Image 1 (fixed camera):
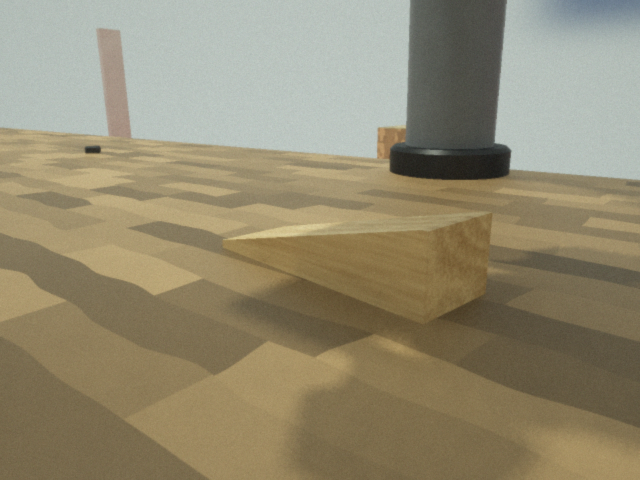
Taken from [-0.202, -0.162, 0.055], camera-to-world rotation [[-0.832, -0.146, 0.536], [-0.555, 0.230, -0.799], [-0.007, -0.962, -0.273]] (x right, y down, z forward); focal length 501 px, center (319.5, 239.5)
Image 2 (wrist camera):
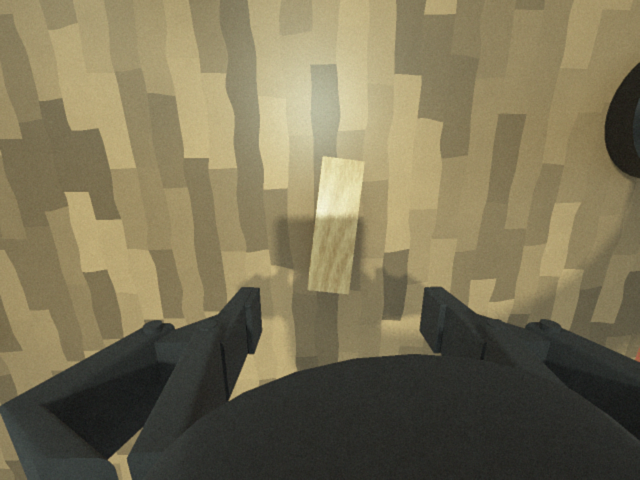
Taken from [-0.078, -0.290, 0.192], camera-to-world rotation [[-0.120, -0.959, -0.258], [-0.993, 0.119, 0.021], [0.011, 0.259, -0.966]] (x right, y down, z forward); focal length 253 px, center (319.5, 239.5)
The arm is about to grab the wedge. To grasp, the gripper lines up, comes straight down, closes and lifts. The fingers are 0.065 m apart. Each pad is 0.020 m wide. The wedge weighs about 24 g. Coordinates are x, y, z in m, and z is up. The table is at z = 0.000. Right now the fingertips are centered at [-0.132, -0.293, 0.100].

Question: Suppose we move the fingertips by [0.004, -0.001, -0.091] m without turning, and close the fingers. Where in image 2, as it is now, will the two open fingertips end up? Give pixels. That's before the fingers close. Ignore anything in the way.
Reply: [288, 240] and [374, 241]

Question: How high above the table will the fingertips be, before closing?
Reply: 0.010 m

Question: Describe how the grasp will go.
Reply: It's held firmly, and lifts cleanly.
